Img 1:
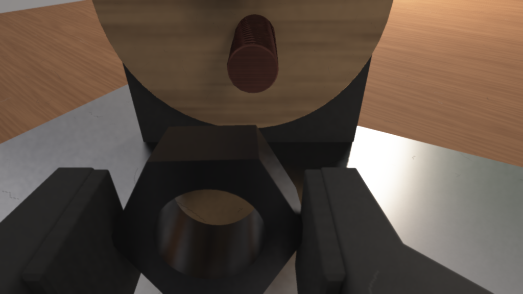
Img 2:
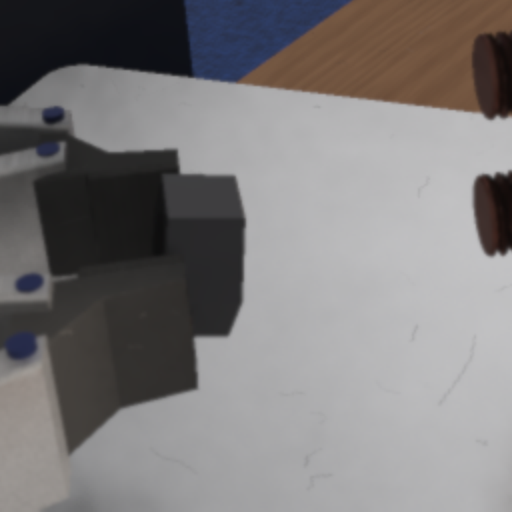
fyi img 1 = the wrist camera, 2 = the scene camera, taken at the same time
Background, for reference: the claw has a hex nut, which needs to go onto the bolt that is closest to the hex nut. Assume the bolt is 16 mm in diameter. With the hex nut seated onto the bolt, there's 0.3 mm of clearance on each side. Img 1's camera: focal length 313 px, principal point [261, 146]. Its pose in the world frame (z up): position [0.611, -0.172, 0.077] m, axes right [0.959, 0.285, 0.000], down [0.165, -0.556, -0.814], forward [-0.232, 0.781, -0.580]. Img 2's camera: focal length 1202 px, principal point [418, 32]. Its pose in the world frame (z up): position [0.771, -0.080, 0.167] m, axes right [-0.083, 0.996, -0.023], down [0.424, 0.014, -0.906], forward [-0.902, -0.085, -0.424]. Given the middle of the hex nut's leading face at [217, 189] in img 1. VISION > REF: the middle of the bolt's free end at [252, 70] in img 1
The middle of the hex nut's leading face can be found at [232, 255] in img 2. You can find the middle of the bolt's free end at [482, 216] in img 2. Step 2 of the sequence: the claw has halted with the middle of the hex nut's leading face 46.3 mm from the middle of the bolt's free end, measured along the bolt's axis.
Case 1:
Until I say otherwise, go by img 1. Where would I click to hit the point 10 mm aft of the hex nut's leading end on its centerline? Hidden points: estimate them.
[212, 222]

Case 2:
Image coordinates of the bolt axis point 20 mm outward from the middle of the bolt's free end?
[251, 101]

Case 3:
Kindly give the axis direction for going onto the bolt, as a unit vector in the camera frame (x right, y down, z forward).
[0.00, -0.58, 0.81]

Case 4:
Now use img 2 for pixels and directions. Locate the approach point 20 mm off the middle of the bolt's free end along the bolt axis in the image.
[376, 230]

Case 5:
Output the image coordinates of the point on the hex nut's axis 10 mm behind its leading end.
[178, 255]

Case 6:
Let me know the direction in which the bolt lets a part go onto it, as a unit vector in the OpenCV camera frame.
[0.98, -0.11, 0.18]

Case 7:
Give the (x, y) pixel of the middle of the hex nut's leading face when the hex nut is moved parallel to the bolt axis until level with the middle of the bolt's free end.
[474, 221]

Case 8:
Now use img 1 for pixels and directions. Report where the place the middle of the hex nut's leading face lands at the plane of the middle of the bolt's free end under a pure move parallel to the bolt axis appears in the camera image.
[234, 85]

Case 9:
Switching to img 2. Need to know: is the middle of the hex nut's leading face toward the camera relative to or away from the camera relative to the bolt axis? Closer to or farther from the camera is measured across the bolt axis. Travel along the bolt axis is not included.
Away

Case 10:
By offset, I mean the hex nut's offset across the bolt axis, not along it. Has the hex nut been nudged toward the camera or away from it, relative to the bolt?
Away from it

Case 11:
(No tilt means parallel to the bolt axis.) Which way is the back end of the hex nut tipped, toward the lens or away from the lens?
Toward the lens

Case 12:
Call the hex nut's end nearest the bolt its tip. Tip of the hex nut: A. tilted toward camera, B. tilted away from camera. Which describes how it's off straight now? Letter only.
B

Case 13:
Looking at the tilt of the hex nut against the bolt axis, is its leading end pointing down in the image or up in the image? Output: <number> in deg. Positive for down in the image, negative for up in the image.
+8

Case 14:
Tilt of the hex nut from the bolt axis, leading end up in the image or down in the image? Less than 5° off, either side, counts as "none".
Down
